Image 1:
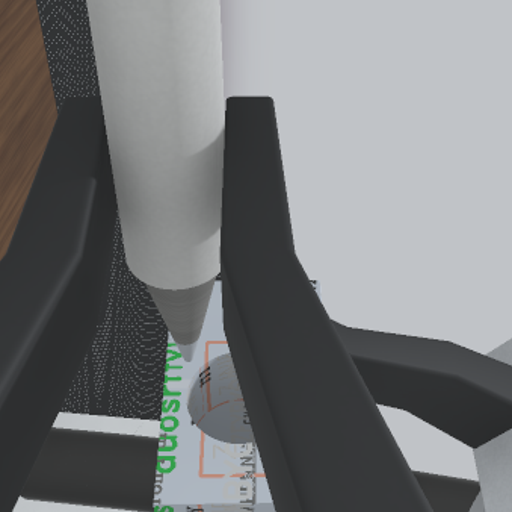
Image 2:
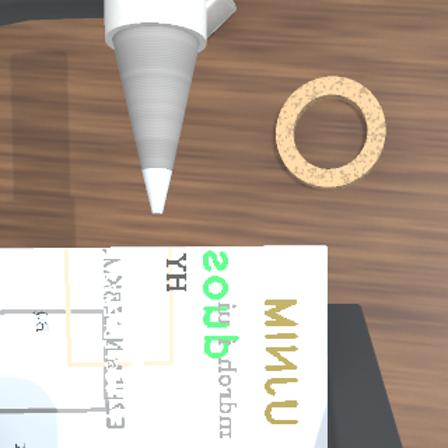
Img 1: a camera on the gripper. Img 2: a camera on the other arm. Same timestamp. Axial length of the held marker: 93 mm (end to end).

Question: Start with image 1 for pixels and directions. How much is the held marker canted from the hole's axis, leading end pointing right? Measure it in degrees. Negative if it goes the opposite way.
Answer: 0.1

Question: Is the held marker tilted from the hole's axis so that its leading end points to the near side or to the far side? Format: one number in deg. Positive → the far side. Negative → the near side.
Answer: -0.7

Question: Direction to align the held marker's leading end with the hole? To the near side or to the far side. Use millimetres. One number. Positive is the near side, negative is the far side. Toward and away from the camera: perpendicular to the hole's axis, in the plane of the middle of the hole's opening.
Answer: 2.9

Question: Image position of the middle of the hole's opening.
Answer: (240, 395)

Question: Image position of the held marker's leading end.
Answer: (188, 358)

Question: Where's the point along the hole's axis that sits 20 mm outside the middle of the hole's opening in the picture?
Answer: (237, 321)

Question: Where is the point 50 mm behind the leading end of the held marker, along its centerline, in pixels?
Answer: (165, 121)

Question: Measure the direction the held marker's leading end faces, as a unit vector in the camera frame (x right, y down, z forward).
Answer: [-0.01, 0.75, 0.66]

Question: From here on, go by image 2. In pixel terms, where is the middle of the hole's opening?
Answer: (137, 259)

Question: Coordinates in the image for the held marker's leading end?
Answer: (157, 213)

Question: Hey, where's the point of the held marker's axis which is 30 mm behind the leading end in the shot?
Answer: (155, 14)

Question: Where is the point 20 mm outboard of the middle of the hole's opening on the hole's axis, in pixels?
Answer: (134, 118)

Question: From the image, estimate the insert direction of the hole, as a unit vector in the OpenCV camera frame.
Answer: [0.01, 1.00, 0.07]

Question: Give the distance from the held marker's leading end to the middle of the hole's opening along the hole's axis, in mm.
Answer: 7.8 mm

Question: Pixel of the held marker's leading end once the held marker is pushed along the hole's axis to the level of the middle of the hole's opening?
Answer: (158, 264)

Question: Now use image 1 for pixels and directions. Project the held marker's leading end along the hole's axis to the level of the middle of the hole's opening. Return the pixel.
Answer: (191, 385)

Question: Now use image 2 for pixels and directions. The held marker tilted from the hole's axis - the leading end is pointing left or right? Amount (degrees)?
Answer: Left, 0.7°

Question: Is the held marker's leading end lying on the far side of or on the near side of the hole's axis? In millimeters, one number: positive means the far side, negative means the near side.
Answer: 8.2

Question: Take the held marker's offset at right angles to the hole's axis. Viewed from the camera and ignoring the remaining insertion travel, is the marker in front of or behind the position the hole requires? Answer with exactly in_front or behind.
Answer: behind
